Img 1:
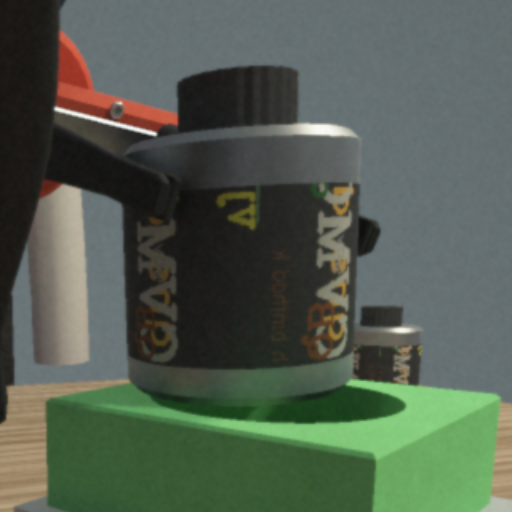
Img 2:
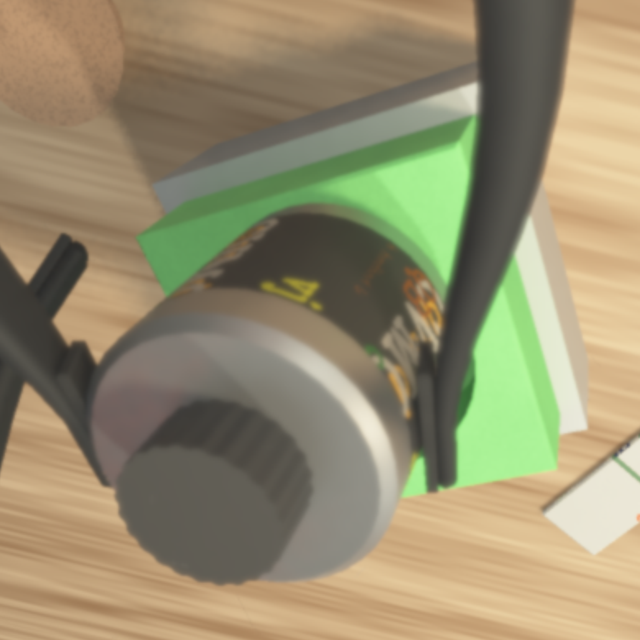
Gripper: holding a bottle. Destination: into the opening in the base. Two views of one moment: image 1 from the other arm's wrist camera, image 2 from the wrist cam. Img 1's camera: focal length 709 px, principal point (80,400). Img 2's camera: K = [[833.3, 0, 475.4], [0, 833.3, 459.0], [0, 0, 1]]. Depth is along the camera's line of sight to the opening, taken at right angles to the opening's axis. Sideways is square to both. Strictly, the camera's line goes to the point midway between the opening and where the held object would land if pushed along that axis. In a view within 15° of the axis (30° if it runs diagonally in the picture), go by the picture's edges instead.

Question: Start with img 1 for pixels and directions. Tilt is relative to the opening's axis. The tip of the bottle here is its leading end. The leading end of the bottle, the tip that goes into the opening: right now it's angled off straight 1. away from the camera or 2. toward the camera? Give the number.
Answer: 1
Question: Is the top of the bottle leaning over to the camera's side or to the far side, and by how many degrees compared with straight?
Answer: To the camera's side, 3.1 degrees.
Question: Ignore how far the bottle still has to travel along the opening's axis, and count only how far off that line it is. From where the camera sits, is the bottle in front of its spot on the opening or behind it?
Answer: behind
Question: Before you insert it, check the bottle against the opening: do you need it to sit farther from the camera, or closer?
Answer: Closer
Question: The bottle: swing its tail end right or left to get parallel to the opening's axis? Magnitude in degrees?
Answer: Right, 1.6°
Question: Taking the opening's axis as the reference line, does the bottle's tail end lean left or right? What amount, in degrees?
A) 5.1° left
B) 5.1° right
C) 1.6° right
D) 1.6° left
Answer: D
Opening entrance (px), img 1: (272,397)
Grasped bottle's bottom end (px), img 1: (236,382)
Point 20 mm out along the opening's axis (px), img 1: (276,302)
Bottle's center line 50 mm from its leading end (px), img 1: (236,147)
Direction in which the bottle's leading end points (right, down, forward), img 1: [0.05, 0.97, 0.23]
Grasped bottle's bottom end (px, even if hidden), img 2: (341,321)
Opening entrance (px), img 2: (351,365)
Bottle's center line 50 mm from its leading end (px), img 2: (238,464)
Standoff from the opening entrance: 1.8 mm
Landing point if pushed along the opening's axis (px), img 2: (343,317)
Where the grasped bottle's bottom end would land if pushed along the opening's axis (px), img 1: (236,390)
